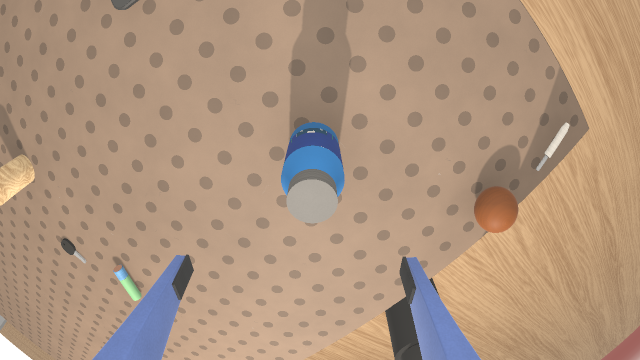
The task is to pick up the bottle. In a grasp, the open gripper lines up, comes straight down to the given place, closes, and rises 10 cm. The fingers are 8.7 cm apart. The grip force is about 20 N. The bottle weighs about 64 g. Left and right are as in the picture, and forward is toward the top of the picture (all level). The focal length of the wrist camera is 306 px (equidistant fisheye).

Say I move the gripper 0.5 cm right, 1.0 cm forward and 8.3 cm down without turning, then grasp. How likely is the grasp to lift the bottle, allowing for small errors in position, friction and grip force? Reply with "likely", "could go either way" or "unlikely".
could go either way

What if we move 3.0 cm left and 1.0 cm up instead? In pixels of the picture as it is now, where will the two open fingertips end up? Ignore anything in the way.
(125, 271) and (328, 284)

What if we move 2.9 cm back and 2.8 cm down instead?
(220, 267) and (381, 268)

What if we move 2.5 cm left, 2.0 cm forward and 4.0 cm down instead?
(165, 178) and (335, 177)

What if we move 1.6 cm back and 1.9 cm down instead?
(210, 261) and (387, 262)
